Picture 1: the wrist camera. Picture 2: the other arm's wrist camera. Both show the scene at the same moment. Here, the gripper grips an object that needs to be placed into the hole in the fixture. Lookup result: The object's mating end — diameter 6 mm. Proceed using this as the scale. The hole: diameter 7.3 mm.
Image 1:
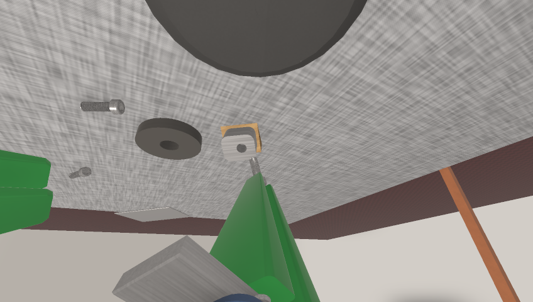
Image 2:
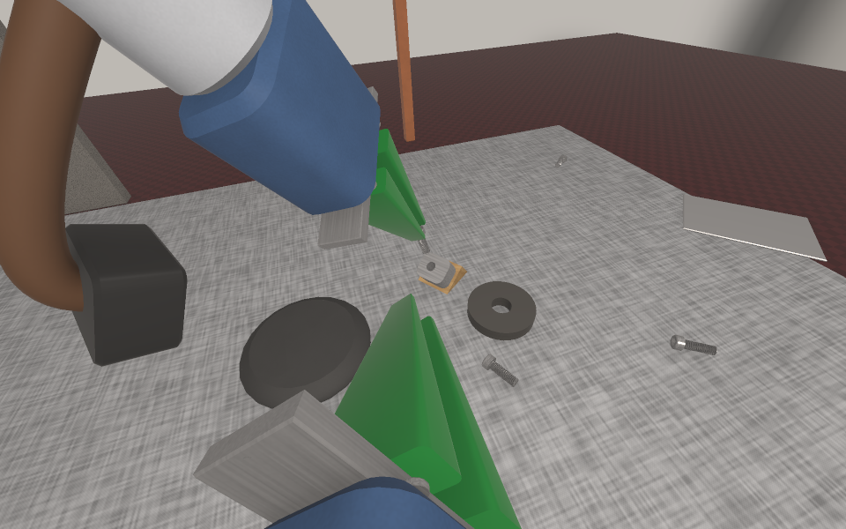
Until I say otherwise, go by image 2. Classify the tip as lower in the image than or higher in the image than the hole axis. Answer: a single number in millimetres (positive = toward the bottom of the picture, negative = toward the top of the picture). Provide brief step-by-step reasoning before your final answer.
Tip at (426, 252), hole at (431, 266)
Gap along the axis ≈ 3.5 mm
Pushed straight in, it lands at (427, 253)
Its miss has a component of 13.3 px toward the top of the picture
Scale that way ≈ 1.23 px/mm
Offset = 13.3 / 1.23 = 10.8 mm
Answer: -10.8

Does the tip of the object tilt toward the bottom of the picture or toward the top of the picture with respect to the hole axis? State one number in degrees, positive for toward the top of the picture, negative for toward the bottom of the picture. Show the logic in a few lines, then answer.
Tip at (426, 252)
10 mm back along its center line: (422, 241)
If it were straight, that would be at (421, 247)
The difference has a component of 6.0 px toward the top of the picture
At about 1.25 px/mm, that's 6.0 / 1.25 = 4.8 mm
Its tail end leans asin(4.8 / 10) = 29° that way, so its tip points toward the bottom of the picture
Answer: -29

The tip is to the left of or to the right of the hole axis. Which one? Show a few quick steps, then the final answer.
Tip at (426, 252), hole at (431, 266)
Gap along the axis ≈ 3.5 mm
Pushed straight in, it lands at (427, 253)
Its miss has a component of 3.0 px left
Scale that way ≈ 1.23 px/mm
Offset = 3.0 / 1.23 = 2.4 mm
Answer: left
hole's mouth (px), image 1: (241, 148)
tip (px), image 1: (253, 159)
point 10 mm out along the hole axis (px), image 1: (239, 154)
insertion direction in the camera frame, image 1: [0.01, -0.45, 0.89]
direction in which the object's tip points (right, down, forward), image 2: [0.29, 0.73, 0.62]
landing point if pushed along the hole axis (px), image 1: (253, 157)
